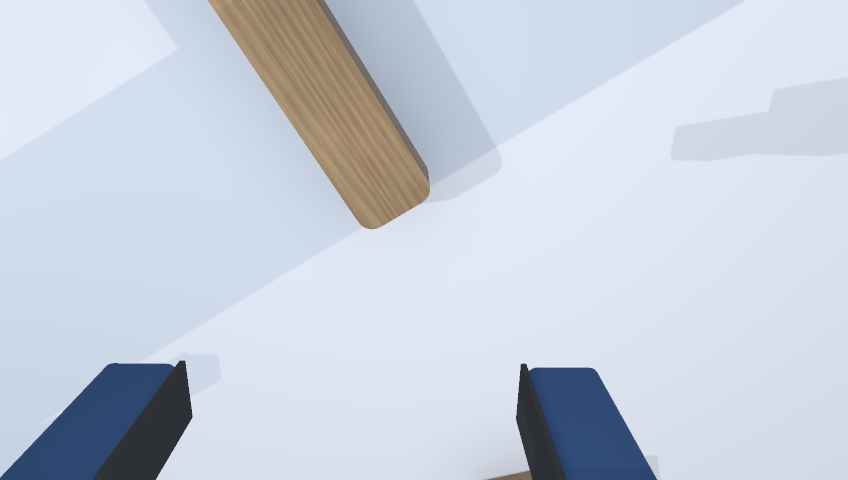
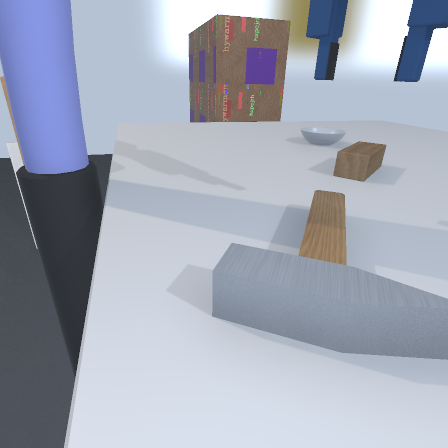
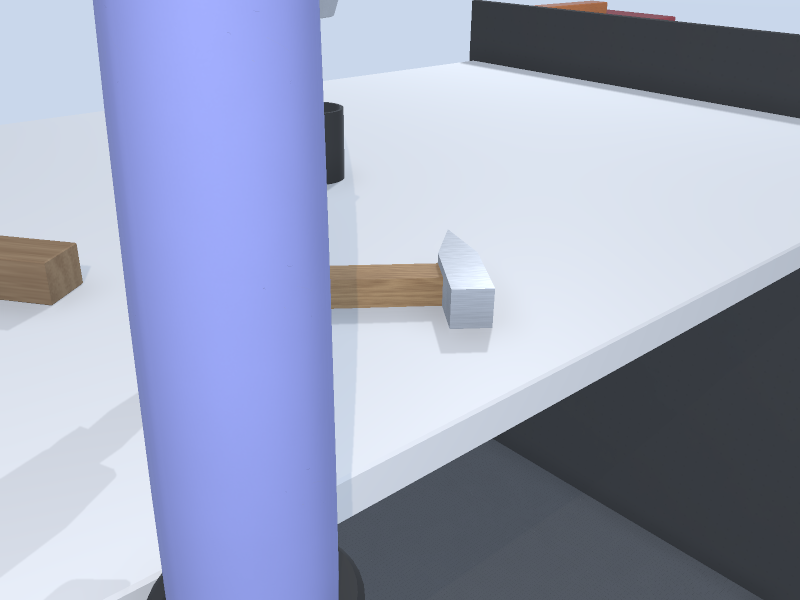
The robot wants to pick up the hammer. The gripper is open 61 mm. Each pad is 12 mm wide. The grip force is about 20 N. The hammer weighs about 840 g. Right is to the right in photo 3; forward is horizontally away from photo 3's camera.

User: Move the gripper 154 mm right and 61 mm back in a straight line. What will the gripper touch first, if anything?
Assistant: Nothing
